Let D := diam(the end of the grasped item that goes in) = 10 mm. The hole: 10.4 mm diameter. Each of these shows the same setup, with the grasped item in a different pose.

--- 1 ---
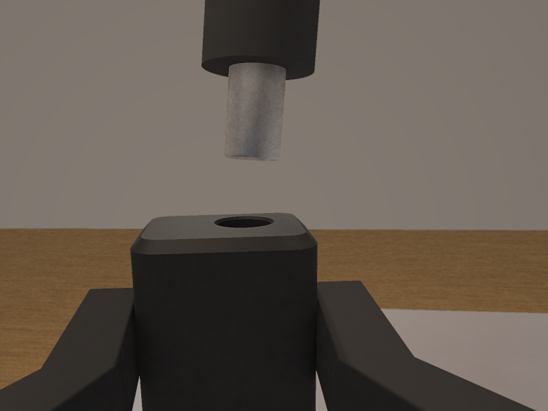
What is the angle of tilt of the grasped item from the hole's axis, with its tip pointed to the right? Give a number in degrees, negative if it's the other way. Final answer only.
-5
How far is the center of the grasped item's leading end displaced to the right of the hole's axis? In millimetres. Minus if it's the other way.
2
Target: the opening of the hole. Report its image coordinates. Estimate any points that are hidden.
(244, 221)
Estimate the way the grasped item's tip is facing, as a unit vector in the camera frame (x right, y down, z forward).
[-0.06, 0.99, 0.12]
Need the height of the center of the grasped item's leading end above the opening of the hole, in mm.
12 mm

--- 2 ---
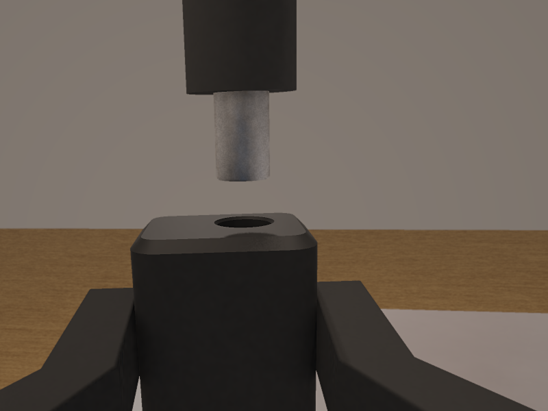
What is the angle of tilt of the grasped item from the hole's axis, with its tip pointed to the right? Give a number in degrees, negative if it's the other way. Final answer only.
0
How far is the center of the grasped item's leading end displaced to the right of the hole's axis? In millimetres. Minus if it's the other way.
0
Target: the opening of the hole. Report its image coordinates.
(244, 221)
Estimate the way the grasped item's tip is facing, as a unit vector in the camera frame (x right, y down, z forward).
[0.03, 0.97, 0.24]
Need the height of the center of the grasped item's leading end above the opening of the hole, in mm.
8 mm

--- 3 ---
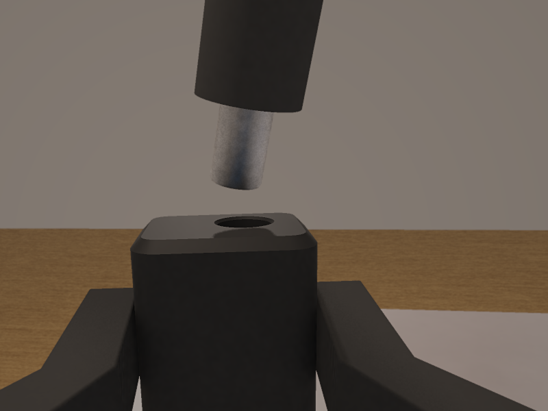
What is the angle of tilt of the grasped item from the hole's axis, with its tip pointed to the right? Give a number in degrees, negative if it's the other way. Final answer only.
-10
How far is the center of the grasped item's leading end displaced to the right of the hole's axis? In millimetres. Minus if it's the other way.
-1
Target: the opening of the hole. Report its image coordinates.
(244, 221)
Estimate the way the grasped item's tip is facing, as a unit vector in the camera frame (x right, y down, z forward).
[-0.14, 0.90, 0.41]
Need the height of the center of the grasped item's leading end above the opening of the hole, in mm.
7 mm

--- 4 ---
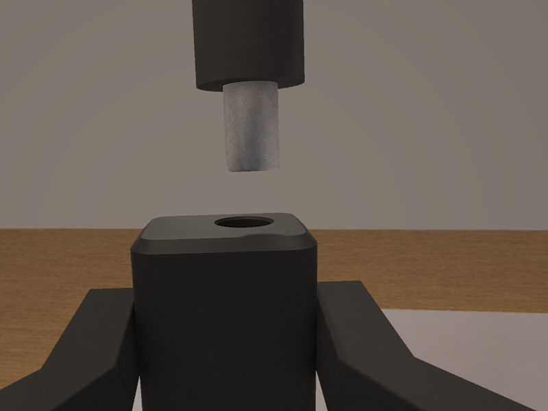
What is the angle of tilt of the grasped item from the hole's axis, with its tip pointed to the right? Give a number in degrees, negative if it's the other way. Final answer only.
1
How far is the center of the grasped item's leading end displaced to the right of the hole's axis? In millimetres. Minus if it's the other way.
2
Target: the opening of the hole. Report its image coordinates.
(244, 221)
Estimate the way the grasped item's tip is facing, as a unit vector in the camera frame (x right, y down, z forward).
[0.04, 0.99, 0.16]
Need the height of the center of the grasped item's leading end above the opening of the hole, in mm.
10 mm

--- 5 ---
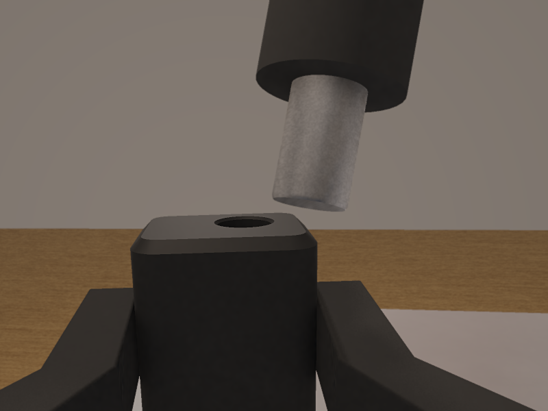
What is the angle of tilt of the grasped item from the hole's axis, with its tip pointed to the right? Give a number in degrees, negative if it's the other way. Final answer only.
-11
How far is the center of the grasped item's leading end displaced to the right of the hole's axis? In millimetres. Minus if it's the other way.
10
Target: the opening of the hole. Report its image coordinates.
(244, 221)
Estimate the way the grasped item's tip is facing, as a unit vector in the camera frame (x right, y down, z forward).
[-0.18, 0.98, -0.01]
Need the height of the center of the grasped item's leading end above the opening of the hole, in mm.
8 mm
